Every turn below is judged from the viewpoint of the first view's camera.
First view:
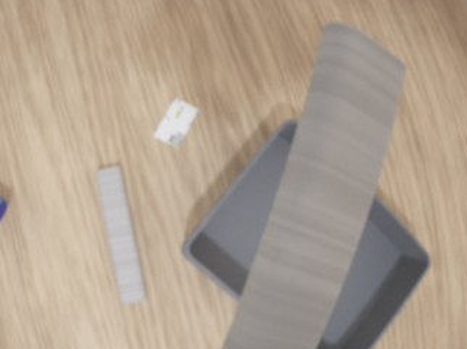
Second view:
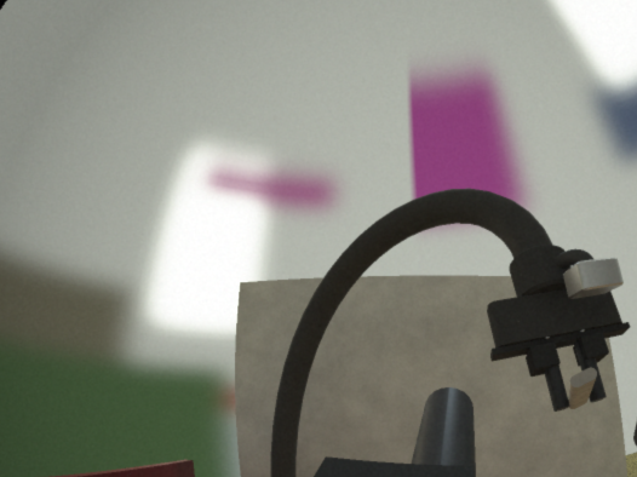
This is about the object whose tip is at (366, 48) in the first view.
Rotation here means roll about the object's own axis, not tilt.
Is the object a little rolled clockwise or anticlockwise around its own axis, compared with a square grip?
clockwise

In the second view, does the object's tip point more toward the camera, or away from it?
toward
